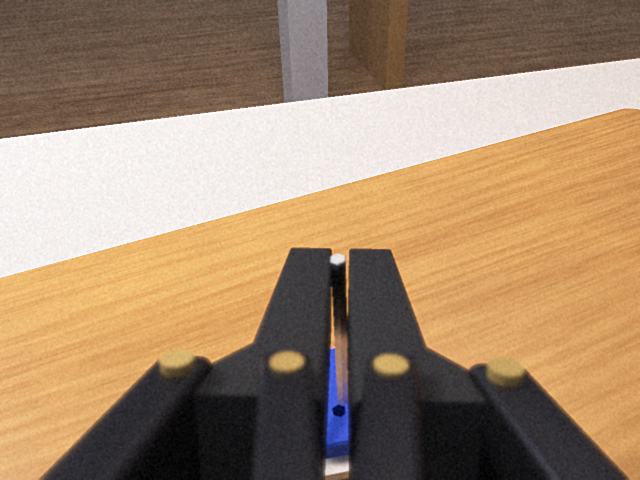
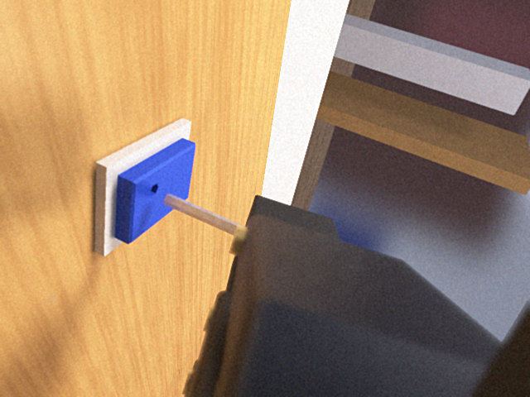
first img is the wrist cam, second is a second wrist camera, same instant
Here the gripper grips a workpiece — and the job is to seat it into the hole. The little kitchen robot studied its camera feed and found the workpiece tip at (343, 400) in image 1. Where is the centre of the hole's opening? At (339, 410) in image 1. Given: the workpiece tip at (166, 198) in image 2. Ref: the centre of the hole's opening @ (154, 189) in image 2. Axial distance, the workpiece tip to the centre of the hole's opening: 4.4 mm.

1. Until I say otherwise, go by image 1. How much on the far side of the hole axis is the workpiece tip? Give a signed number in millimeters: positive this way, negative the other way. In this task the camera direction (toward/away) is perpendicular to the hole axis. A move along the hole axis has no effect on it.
0.3
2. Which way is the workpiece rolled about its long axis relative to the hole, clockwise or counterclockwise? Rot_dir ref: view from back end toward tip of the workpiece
Clockwise
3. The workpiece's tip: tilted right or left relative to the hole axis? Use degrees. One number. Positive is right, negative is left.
1
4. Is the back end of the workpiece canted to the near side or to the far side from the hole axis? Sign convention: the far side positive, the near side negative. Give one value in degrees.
-2
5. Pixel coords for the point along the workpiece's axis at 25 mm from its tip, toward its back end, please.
(341, 339)
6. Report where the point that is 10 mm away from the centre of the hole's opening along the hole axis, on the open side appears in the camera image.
(339, 388)
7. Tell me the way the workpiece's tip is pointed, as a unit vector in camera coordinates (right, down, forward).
[0.06, 0.77, 0.63]
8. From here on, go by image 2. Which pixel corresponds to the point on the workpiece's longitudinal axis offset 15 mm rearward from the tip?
(209, 217)
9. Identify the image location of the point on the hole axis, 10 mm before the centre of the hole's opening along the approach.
(182, 202)
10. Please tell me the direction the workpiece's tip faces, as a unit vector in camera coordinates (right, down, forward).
[-0.89, -0.37, 0.28]
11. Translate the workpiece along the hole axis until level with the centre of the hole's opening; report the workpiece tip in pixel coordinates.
(153, 193)
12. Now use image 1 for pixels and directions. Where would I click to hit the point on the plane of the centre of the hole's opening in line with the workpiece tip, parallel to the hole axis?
(343, 409)
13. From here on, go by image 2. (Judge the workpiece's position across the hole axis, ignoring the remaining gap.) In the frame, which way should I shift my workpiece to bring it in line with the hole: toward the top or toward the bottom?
top
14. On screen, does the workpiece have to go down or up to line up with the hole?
Up
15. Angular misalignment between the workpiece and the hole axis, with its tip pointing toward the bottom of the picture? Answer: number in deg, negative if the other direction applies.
1
